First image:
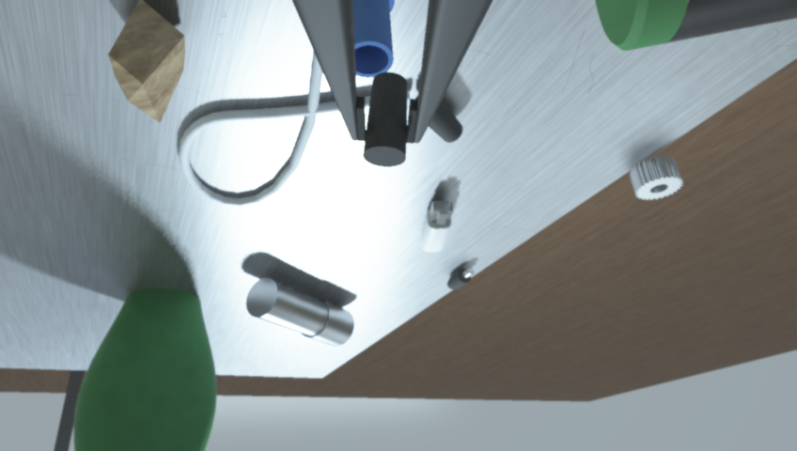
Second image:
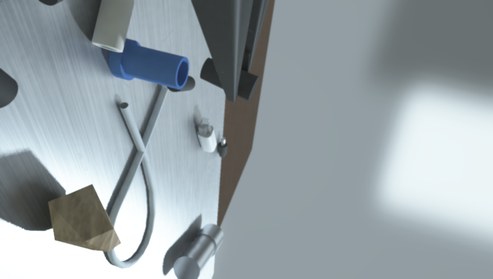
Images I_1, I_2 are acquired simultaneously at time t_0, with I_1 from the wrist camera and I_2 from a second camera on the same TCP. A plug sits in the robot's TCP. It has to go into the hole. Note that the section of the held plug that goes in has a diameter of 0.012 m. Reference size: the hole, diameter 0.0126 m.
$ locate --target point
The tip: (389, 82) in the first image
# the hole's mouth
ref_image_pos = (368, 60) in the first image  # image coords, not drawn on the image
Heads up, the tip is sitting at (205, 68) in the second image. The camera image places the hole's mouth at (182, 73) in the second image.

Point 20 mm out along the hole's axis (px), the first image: (371, 110)
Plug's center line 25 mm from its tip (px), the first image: (384, 154)
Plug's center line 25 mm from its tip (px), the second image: (252, 88)
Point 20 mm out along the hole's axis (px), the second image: (221, 83)
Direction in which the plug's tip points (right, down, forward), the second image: [-0.91, -0.40, 0.08]
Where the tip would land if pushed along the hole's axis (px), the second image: (187, 63)
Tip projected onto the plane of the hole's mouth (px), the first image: (388, 60)

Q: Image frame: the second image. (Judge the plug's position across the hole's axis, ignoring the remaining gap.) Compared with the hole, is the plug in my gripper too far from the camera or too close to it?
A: It's too far from the camera.

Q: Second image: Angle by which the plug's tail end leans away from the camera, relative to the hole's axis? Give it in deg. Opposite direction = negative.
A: +2

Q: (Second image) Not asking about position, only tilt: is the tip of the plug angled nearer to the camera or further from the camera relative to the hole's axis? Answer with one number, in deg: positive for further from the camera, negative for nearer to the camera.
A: -2

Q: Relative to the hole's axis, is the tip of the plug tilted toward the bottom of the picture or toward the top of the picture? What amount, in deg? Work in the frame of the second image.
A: Up, 9°
